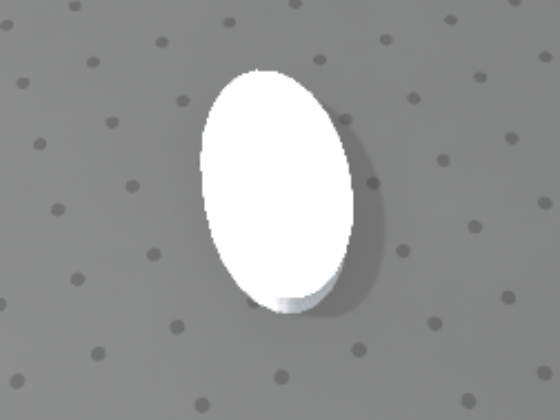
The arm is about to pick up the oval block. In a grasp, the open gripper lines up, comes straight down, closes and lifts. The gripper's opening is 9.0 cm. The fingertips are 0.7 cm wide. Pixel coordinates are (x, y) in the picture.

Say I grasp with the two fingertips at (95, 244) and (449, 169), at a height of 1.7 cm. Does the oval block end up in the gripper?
No.
